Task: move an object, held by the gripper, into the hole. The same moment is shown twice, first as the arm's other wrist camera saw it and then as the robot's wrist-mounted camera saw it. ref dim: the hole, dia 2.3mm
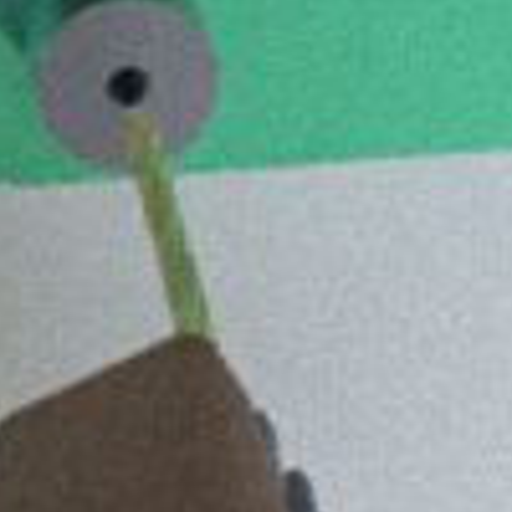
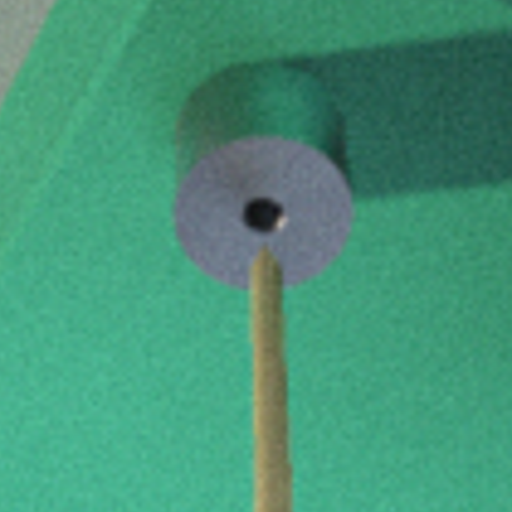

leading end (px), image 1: (133, 110)
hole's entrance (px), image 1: (128, 86)
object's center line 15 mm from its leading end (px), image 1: (167, 230)
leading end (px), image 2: (265, 245)
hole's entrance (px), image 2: (263, 216)
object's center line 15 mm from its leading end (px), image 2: (270, 395)
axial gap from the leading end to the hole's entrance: 3.4 mm
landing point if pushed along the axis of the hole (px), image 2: (263, 216)
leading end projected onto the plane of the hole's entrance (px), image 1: (127, 86)
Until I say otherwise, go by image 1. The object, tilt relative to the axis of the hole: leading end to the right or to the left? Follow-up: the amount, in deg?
0°
